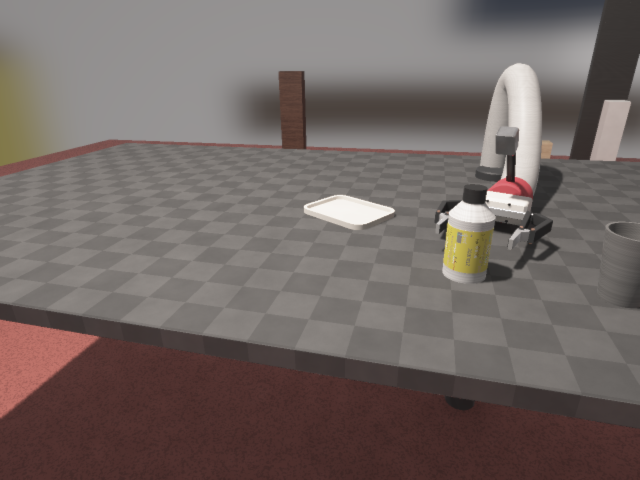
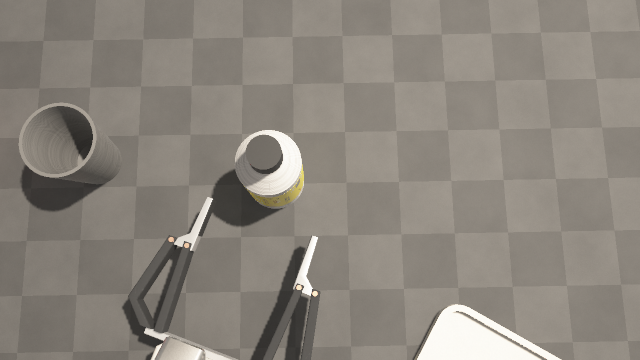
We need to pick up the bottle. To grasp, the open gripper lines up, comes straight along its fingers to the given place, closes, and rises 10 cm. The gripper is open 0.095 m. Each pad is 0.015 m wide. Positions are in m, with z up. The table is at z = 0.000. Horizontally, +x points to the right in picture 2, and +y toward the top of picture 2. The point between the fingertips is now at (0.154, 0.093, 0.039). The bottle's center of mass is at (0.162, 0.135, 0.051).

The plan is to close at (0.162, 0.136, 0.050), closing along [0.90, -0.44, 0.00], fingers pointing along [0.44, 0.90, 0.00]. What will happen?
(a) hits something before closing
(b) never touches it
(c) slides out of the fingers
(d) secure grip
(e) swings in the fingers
d
